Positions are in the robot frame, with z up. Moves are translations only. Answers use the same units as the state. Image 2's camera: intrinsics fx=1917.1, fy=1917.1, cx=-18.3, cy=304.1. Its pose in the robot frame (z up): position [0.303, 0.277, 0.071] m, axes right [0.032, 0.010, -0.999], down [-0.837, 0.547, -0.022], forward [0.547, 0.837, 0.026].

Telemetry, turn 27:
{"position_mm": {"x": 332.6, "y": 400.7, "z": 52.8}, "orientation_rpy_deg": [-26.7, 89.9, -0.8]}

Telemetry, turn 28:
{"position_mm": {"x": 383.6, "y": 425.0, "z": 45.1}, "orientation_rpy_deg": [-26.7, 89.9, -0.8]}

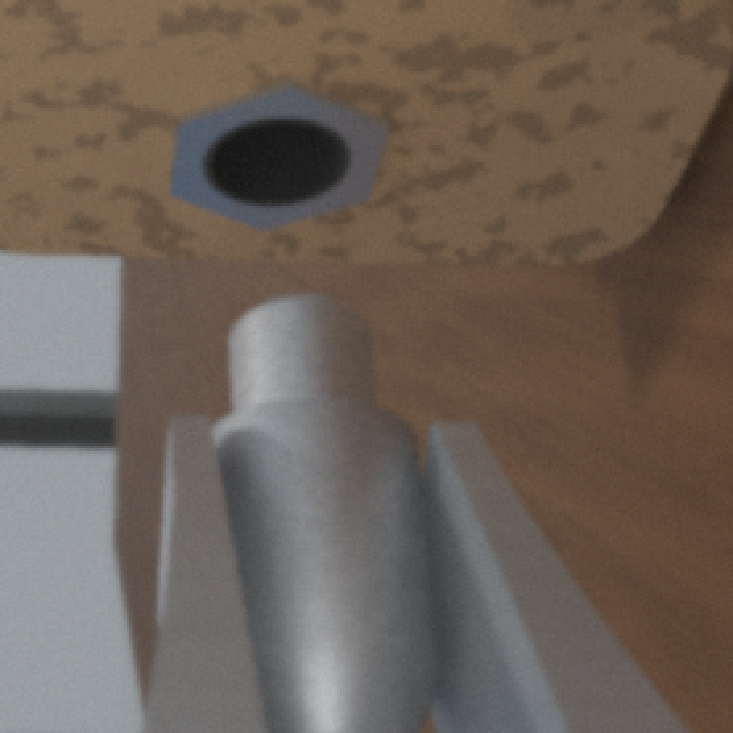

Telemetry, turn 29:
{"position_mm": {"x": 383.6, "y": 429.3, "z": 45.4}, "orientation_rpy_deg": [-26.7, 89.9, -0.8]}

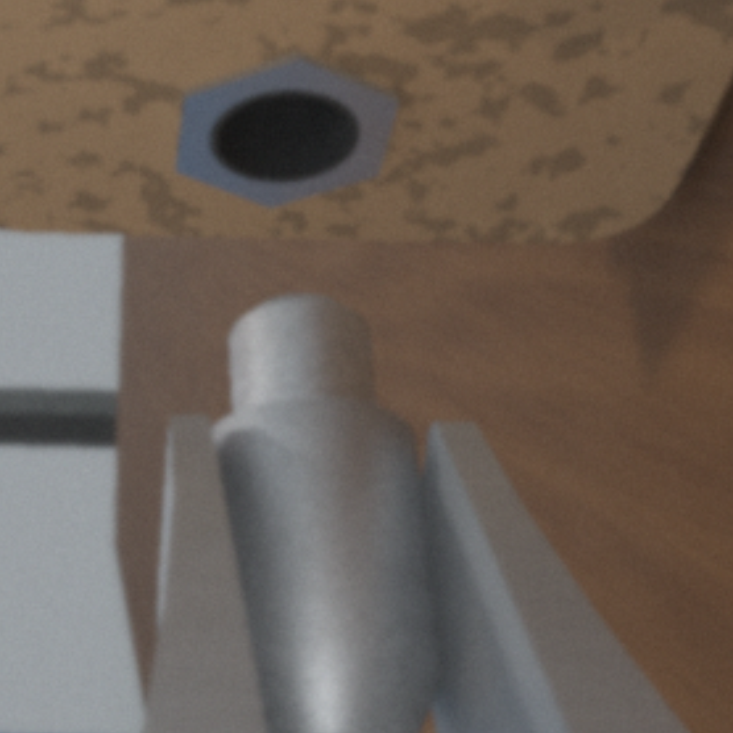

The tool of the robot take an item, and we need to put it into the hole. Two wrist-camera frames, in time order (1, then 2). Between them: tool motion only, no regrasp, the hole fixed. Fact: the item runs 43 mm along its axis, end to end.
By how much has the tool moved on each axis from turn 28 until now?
{"x": 0.0, "y": 4.3, "z": 0.3}
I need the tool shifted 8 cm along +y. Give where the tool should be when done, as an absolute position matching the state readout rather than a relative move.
{"x": 383.6, "y": 509.3, "z": 45.4}
